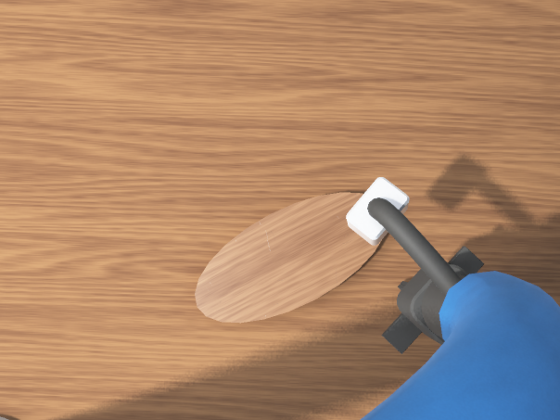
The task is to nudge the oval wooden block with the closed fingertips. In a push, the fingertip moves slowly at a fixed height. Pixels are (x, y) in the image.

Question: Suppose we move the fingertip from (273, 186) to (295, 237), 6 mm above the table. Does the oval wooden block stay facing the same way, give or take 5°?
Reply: No.
